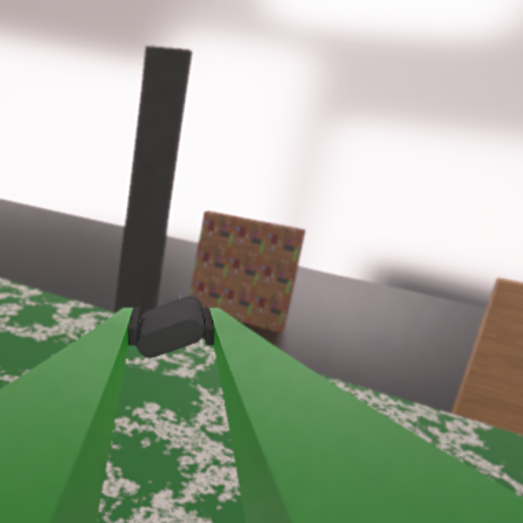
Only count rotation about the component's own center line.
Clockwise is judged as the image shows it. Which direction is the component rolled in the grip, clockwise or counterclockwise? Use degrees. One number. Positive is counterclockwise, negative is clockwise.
+20.7
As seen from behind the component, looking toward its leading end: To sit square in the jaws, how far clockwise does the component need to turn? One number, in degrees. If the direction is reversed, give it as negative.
+20.7
